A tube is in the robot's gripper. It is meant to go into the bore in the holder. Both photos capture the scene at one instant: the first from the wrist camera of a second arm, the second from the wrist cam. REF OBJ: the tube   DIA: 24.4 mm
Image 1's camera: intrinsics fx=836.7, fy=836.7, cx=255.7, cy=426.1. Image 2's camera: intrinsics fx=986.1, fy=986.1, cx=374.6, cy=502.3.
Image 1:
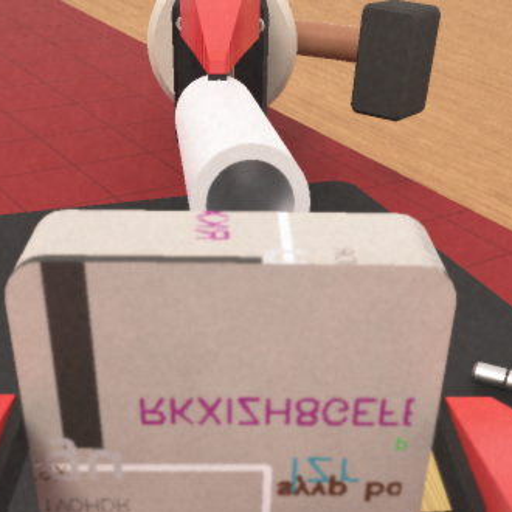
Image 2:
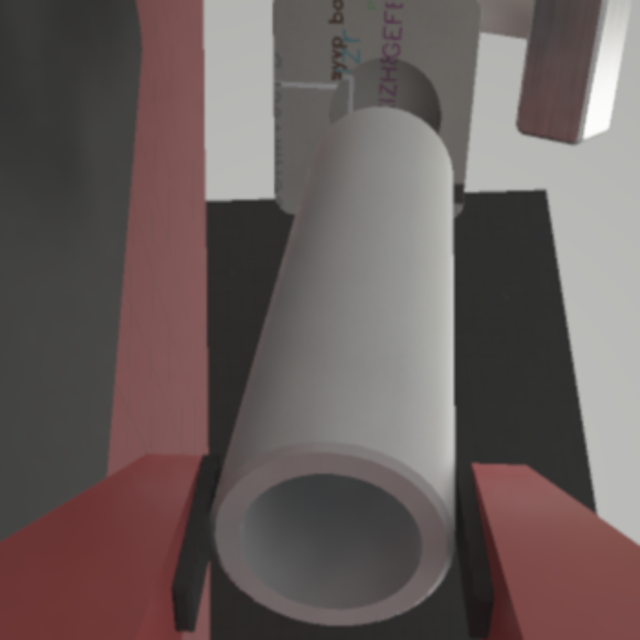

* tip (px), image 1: (250,205)
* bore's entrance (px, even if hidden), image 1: (219,350)
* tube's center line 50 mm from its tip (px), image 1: (228,150)
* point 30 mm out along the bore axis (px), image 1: (222,262)
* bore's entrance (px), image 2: (385,118)
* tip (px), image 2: (380,180)
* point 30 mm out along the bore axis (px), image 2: (388,155)
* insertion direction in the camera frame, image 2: [-0.01, -0.57, 0.82]
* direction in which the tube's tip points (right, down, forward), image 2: [0.06, -0.64, 0.77]
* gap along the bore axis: 65 mm
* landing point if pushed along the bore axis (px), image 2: (375,93)
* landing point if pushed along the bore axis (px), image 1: (258,367)
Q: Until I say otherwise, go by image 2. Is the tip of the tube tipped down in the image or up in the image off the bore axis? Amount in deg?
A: up, 5°
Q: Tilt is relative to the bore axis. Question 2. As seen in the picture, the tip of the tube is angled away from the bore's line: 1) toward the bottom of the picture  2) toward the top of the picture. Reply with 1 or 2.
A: 2
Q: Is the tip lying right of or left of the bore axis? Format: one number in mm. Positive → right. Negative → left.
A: -2
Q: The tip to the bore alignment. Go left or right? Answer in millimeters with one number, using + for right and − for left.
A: 2
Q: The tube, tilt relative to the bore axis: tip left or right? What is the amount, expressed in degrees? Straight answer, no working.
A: right, 4°
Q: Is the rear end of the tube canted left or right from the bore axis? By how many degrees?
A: left, 4°
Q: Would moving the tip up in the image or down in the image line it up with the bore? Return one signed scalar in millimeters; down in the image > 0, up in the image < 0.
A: 5
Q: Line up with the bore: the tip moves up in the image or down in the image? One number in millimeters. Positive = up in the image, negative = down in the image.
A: -5
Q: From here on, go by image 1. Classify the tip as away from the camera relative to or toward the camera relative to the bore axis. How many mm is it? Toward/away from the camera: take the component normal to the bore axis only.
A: away, 3 mm
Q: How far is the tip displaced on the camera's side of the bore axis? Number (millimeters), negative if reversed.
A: -3
